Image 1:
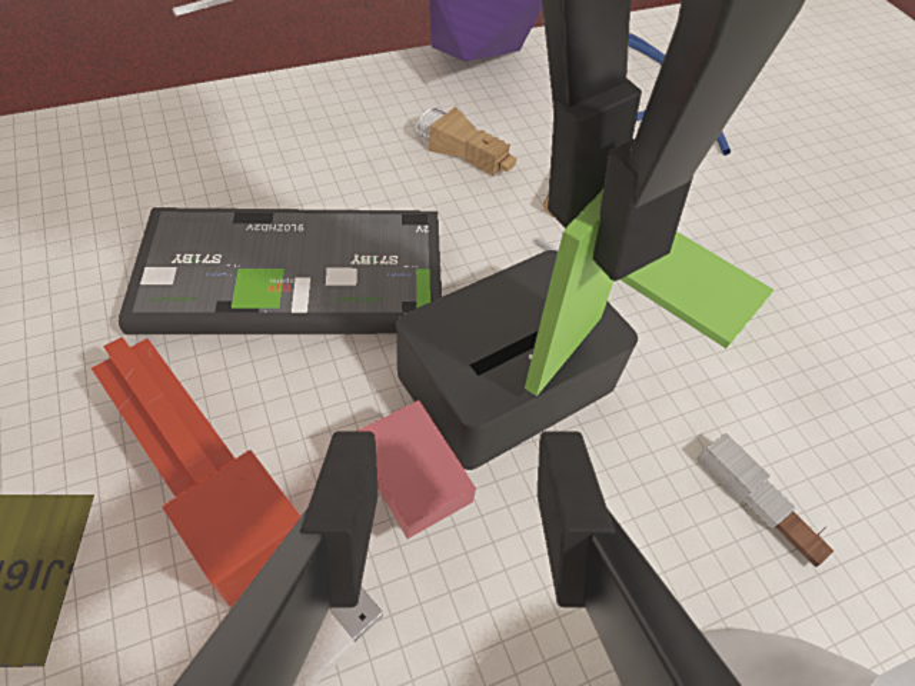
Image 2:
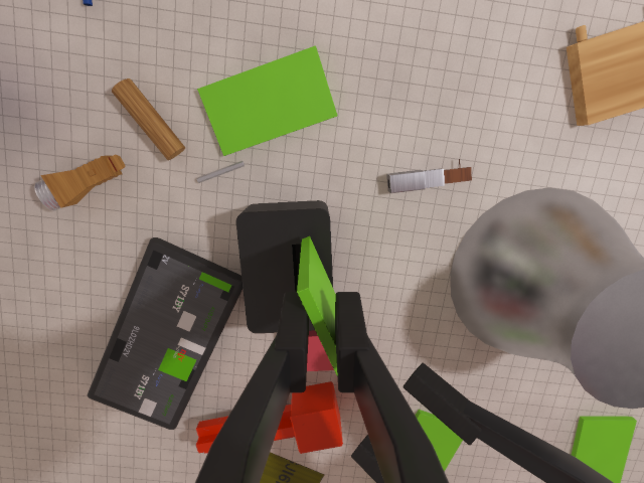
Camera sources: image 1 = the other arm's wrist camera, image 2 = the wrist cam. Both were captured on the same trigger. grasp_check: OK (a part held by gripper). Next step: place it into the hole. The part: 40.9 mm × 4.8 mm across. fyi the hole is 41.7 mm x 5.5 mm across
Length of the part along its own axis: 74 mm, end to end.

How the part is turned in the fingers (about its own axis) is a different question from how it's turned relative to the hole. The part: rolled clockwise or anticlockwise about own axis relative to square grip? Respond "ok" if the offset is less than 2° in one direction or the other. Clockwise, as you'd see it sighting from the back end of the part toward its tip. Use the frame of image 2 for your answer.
anticlockwise
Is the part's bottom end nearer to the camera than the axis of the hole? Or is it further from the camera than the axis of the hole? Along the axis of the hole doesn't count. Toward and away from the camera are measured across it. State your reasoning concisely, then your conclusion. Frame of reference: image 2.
Image 2: tip at (320, 269), hole at (298, 278)
Image 1: tip at (564, 352), hole at (522, 346)
Let g be the gap along the axis, d the offset away from image 2's camera, and s the offset to the right in image 2
s ≈ 12.2 mm
In image 2 it looks -6.2 mm out along the axis: 0.34 g + 0.94 d - 0.07 s = -6.2
In image 1 it looks 1.4 mm out along the axis: 0.59 g - 0.54 d - 0.6 s = 1.4
Solving: g = 7.2 mm, d = -8.3 mm
Answer: nearer
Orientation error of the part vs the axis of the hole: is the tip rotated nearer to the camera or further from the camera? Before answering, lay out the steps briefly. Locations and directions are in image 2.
If it were straight, the part would be seen about 18° from end-on
It's seen about 20° from end-on
Its back end leans 20 - 18 = 2° further from the camera, so its tip points nearer to the camera
Answer: nearer
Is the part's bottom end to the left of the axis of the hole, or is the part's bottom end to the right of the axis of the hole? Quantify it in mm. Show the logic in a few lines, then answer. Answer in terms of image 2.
Tip at (320, 269), hole at (298, 278)
Gap along the axis ≈ 7.3 mm
Pushed straight in, it lands at (319, 265)
Its miss has a component of 20.6 px to the right
Scale that way ≈ 1.69 px/mm
Offset = 20.6 / 1.69 = 12.2 mm
Answer: right, 12.2 mm
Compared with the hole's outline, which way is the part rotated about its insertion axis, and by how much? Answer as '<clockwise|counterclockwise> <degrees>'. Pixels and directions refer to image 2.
counterclockwise 20
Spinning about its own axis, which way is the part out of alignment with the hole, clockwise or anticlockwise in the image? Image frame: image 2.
It's out anticlockwise.
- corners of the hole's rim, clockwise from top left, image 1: (469, 364), (563, 317), (572, 328), (477, 376)
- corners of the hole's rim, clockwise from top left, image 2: (291, 244), (301, 243), (305, 310), (296, 310)
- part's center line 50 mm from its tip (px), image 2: (322, 307)
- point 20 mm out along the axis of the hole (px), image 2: (297, 290)
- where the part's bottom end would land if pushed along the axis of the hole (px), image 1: (560, 363)
